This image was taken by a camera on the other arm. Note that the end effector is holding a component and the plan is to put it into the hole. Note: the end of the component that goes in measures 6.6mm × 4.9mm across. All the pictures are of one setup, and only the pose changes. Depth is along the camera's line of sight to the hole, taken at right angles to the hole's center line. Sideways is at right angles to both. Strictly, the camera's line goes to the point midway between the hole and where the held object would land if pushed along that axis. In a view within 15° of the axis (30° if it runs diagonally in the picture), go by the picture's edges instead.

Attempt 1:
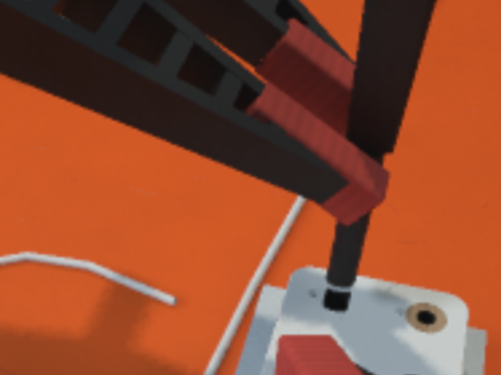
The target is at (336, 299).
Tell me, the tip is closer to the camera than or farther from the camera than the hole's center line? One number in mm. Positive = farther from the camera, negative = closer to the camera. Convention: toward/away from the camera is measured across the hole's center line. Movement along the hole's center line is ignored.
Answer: 0
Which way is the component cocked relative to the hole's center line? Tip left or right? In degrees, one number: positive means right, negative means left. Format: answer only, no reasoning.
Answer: 0
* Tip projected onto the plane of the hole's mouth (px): (336, 299)
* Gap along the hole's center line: 6 mm

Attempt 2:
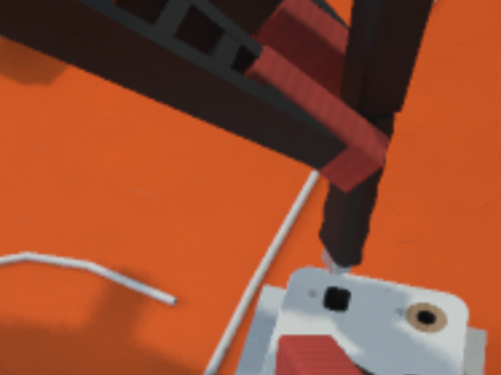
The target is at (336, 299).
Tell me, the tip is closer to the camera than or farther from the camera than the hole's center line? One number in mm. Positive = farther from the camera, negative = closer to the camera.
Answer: 0
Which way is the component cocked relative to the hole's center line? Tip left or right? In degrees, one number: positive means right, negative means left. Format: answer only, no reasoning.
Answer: 0
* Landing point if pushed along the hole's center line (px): (329, 297)
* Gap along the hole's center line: 11 mm

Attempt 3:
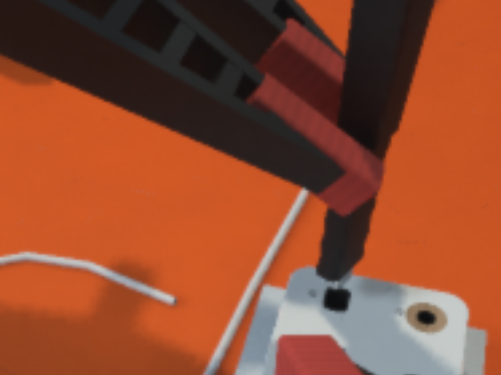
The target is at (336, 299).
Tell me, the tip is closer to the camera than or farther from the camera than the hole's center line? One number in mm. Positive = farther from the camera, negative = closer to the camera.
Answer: 2
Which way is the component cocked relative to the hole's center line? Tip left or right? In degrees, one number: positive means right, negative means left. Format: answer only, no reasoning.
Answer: 0
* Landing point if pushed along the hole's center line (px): (333, 291)
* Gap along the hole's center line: 5 mm

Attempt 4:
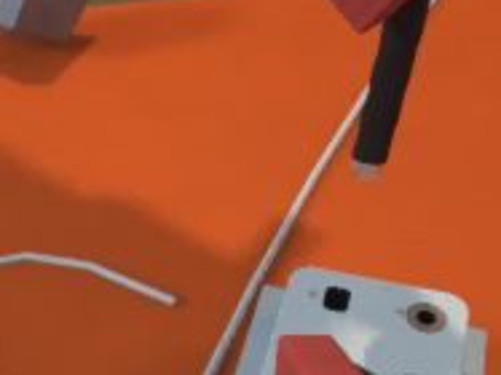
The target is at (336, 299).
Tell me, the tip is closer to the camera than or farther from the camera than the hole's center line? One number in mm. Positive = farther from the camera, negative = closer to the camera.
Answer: -3
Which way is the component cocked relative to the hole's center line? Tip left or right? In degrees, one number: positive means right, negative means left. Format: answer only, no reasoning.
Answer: -2
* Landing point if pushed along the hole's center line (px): (336, 310)
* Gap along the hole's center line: 42 mm

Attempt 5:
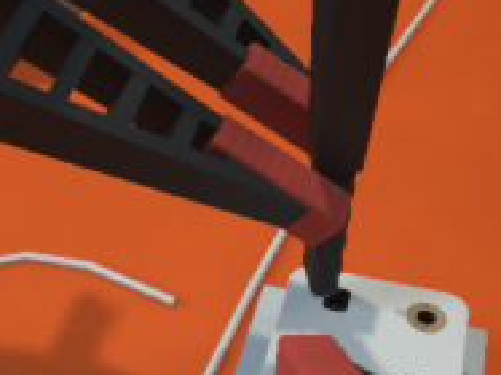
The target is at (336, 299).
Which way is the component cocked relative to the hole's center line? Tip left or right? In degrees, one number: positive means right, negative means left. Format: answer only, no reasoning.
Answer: 2
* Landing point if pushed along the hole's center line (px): (317, 295)
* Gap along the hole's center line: 3 mm

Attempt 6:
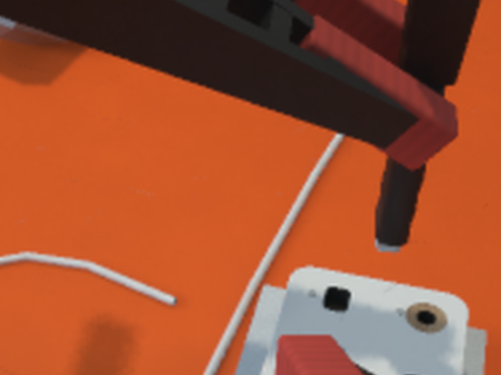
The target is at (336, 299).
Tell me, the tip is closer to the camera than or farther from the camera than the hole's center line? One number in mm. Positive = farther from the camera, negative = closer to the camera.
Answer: 0
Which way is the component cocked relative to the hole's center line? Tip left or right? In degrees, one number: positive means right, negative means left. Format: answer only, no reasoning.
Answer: 2
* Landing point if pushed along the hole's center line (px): (370, 307)
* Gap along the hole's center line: 22 mm

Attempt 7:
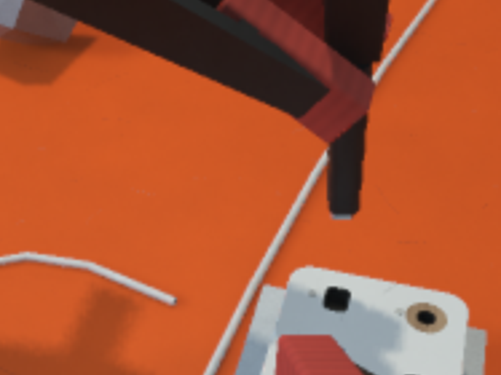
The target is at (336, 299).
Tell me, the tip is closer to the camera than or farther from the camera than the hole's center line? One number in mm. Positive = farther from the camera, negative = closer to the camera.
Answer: 3
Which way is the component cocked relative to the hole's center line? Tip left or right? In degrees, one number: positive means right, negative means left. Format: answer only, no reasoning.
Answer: 5
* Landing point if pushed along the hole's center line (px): (326, 287)
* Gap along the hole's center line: 26 mm

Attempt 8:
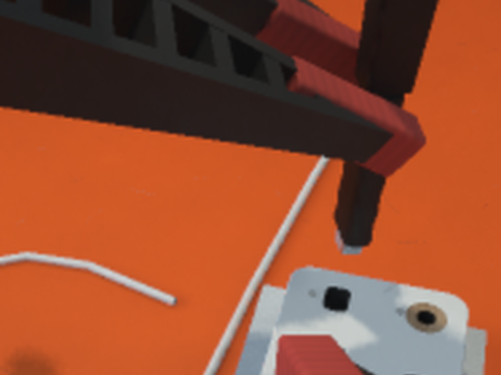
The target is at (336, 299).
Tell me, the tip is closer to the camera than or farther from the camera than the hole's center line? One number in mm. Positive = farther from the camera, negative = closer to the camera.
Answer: 6
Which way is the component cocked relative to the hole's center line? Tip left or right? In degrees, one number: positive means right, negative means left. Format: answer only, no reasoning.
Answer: 0
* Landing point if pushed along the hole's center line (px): (340, 279)
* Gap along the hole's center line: 12 mm
